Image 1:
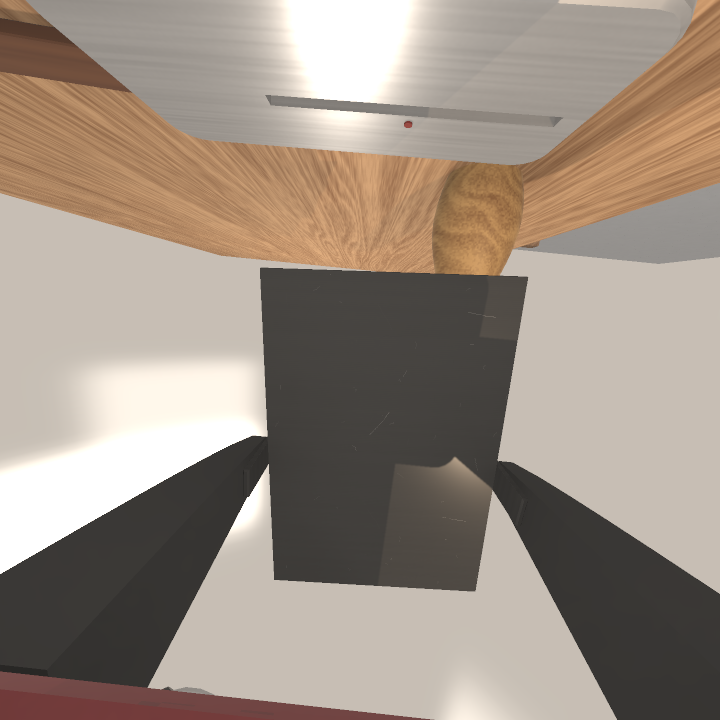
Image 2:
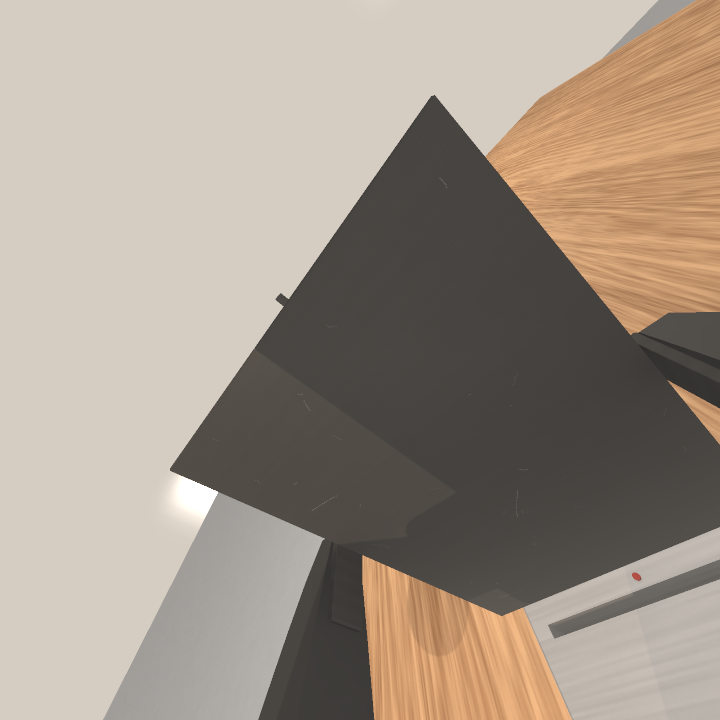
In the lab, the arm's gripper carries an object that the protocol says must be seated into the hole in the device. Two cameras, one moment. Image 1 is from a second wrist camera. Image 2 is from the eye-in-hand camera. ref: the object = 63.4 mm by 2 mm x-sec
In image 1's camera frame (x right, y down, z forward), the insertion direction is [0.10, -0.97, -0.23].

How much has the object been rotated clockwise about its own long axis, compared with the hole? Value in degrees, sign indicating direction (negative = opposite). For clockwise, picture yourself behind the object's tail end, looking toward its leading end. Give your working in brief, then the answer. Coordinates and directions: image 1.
Across its leading end, its midline runs from x=264, y=267 to x=522, y=276
Matched to the hole, that would run from x=265, y=268 to x=524, y=276
So it's rolled about 2° clockwise
=> 2

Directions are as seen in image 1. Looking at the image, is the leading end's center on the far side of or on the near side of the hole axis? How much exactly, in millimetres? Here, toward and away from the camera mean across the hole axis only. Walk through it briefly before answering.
Image 1: leading end at x=392, y=272, hole at x=410, y=111
Image 2: leading end at x=608, y=566, hole at x=651, y=594
Let g be the gap along the axis, d the offset away from image 1's camera, and s the offset to the right in image 1
s ≈ 0.2 mm
In image 1 it looks 28.6 mm out along the axis: 0.87 g + 0.49 d = 28.6
In image 2 it looks 7.1 mm out along the axis: 0.29 g + 0.91 d + 0.28 s = 7.1
Solving: g = 34.8 mm, d = -3.3 mm
=> 3.3 mm to the near side

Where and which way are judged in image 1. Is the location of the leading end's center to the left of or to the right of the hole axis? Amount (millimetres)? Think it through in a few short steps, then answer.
Leading end at x=392, y=272, hole at x=410, y=111
Gap along the axis ≈ 34.8 mm
Pushed straight in, it lands at x=412, y=100
Its miss has a component of 0.9 px right
Scale that way ≈ 4.63 px/mm
Offset = 0.9 / 4.63 = 0.2 mm
=> 0.2 mm right
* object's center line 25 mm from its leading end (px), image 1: x=386, y=372
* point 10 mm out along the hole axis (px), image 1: x=404, y=161
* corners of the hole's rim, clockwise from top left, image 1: x=264, y=94, x=563, y=117, x=553, y=127, x=270, y=105
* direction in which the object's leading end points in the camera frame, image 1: [0.04, -0.97, -0.23]
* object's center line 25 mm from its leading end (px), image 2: x=550, y=528
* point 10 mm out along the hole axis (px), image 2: x=637, y=583
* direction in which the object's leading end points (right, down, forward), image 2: [0.77, 0.55, 0.30]
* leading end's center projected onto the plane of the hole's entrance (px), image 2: x=662, y=609
